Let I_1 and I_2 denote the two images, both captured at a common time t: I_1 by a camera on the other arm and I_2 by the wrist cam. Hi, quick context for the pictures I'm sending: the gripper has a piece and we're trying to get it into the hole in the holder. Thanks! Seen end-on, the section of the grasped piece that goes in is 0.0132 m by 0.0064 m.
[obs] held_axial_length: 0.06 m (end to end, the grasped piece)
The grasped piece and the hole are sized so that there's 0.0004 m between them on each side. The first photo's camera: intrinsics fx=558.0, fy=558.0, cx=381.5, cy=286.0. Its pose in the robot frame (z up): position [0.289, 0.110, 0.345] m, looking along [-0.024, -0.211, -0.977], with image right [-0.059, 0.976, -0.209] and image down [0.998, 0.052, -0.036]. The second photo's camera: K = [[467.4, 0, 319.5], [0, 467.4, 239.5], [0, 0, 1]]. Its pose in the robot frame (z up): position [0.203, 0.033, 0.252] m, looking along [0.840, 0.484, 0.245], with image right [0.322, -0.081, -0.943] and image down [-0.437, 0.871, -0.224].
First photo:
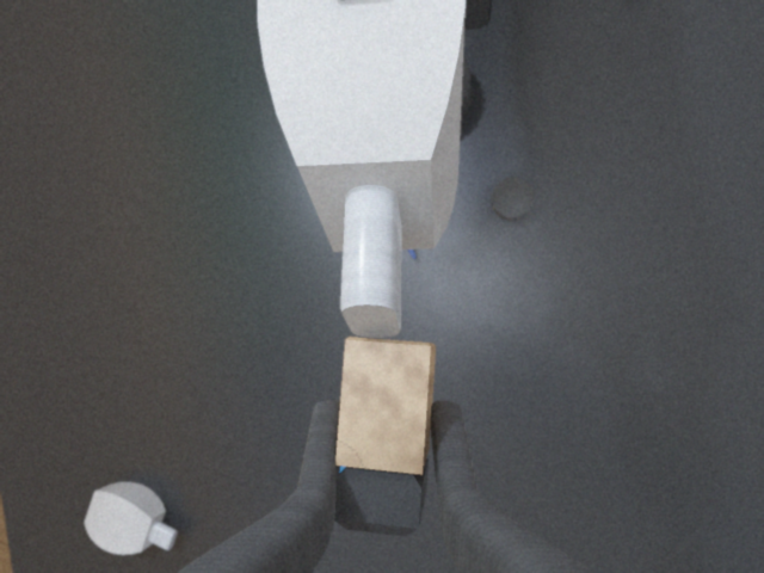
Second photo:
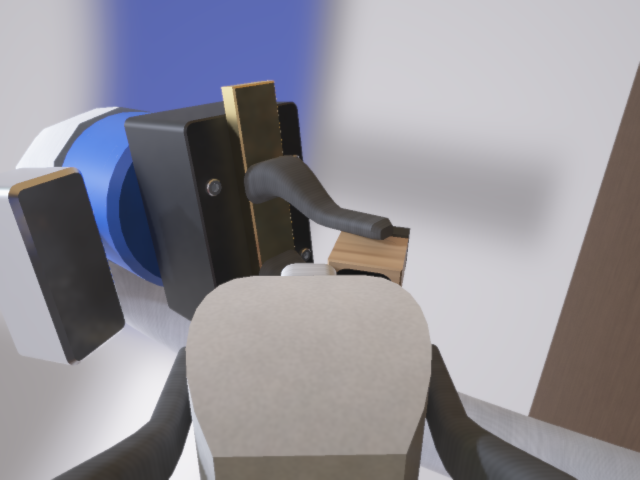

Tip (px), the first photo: [372, 322]
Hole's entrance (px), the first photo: [395, 340]
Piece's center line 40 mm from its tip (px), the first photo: [378, 62]
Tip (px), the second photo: [309, 275]
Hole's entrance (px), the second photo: [362, 284]
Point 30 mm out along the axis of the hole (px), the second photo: [334, 371]
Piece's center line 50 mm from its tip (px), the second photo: [309, 437]
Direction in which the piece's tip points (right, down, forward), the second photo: [-0.02, -0.39, 0.92]
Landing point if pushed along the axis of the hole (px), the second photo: [311, 271]
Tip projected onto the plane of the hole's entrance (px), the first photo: [371, 338]

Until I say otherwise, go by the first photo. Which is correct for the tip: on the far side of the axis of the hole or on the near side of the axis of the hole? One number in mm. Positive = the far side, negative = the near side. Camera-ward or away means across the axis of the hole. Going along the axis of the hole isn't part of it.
-12.5

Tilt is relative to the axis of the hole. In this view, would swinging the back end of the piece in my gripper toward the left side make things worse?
Yes

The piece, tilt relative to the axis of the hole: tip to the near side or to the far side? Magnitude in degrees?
Near side, 16 deg

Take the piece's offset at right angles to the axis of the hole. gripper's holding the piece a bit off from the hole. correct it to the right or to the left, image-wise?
to the right

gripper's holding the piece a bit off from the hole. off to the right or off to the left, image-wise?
to the left

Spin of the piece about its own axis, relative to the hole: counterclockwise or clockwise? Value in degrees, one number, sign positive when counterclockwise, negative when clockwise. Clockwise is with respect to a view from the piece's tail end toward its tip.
1
